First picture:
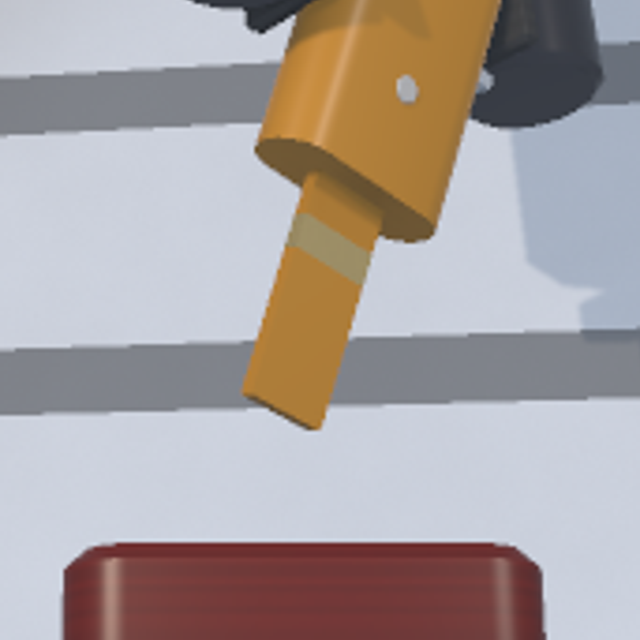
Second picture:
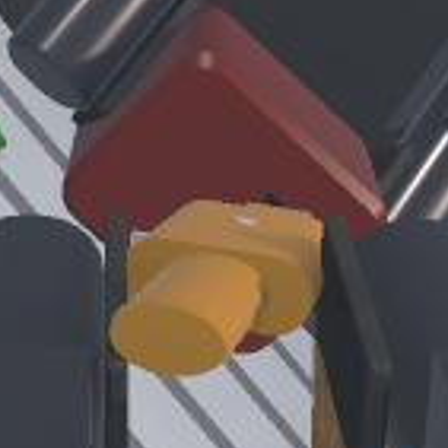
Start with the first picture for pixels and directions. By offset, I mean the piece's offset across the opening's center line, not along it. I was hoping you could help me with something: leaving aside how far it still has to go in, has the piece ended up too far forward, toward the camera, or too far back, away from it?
forward

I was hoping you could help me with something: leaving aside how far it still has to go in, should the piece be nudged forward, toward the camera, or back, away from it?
back

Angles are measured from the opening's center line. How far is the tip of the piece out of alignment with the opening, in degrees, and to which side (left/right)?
17 degrees, left

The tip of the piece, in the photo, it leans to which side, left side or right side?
left

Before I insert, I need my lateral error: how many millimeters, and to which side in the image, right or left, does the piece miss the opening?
4.9 mm, right

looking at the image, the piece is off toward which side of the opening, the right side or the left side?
the right side

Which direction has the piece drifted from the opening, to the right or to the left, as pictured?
It has drifted to the right.
